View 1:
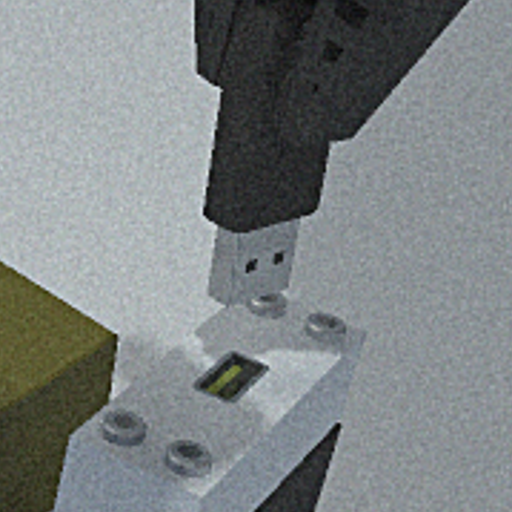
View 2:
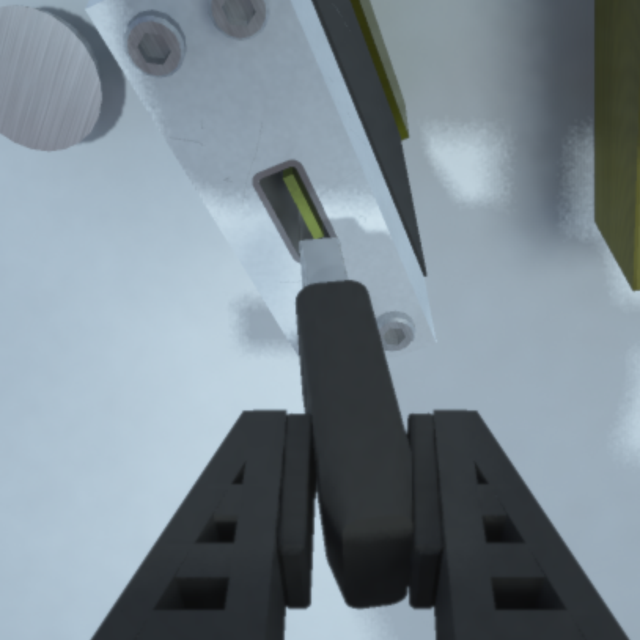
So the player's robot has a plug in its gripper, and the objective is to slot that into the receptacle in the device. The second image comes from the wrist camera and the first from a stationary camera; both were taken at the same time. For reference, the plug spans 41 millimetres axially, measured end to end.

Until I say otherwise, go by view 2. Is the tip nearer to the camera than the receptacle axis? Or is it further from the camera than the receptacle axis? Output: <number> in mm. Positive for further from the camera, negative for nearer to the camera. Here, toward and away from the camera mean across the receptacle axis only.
1.5

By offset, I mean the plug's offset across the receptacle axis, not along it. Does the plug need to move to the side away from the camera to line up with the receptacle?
No

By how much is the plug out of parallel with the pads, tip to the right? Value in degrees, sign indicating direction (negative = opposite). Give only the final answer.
-8.5

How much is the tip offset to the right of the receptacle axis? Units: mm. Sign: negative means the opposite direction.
2.6

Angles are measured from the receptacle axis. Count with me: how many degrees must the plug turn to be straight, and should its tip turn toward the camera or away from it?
1.9 degrees, toward the camera.

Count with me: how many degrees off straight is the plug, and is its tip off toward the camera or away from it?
1.9 degrees, away from the camera.

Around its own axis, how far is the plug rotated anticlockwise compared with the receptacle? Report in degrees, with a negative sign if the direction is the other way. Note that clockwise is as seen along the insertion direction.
-21.4

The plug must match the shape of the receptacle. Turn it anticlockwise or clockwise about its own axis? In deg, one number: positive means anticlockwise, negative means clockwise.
21.4
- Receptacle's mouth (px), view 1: (231, 376)
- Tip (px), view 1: (247, 292)
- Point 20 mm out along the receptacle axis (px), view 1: (265, 254)
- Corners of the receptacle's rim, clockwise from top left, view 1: (197, 387), (234, 353), (265, 367), (228, 401)
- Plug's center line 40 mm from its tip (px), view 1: (293, 15)
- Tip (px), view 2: (320, 282)
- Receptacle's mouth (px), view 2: (297, 214)
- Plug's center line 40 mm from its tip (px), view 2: (375, 555)
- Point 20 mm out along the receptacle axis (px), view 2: (299, 314)
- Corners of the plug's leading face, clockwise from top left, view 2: (298, 239), (338, 236), (340, 321), (304, 324)
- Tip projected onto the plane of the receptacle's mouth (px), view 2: (318, 224)
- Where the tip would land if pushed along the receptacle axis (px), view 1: (227, 365)

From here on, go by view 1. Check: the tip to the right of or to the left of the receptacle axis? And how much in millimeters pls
Left, 1.0 mm

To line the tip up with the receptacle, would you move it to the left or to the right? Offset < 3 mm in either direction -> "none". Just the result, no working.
none

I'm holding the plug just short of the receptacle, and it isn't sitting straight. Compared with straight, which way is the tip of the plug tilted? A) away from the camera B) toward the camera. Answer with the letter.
B

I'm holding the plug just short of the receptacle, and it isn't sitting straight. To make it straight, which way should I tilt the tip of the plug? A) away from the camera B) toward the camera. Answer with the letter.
A
